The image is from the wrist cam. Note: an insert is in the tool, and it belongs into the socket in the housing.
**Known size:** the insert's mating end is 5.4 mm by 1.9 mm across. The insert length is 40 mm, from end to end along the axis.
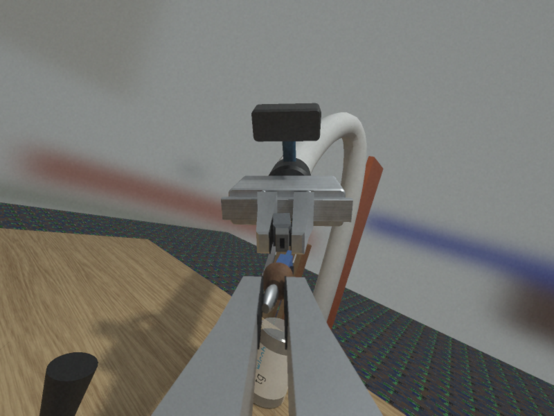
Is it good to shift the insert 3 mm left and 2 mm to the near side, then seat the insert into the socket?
No. Swing the insert's rear end 14° right, pivoting on its tip. Then make that move, and push it straight in.

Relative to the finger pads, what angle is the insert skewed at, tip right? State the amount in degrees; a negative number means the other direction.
14

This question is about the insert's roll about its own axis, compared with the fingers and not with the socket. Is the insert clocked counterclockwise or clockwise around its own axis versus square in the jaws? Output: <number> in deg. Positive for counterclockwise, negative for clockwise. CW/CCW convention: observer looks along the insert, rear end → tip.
0

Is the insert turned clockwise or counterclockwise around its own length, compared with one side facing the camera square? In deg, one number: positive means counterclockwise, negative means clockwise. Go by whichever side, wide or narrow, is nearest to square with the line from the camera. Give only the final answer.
20
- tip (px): [289, 255]
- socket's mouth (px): [282, 243]
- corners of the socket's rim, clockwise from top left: [279, 238], [284, 238], [284, 248], [279, 248]
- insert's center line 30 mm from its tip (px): [273, 291]
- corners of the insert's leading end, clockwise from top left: [287, 249], [291, 250], [291, 260], [287, 259]
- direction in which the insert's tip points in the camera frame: [0.25, -0.29, 0.92]
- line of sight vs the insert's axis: 30°
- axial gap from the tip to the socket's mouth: 9 mm
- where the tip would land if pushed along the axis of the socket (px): [288, 247]
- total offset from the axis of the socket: 4 mm
